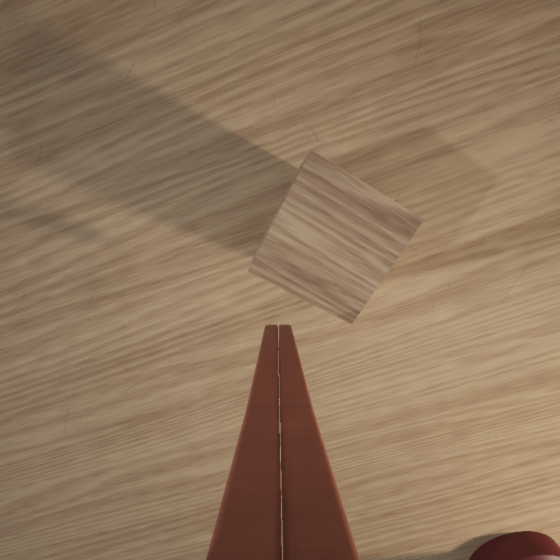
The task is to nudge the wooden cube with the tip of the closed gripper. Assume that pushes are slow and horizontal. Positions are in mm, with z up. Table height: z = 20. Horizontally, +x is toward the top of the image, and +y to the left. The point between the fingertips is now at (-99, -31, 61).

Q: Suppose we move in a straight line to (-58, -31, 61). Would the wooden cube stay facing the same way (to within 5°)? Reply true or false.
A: false
